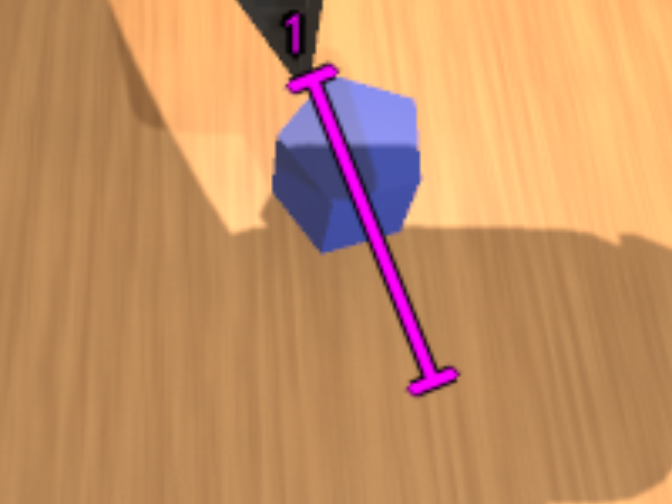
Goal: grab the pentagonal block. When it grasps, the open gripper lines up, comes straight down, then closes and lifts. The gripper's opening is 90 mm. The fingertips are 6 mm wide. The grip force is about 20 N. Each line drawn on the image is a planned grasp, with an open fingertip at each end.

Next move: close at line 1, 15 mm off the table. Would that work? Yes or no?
Yes
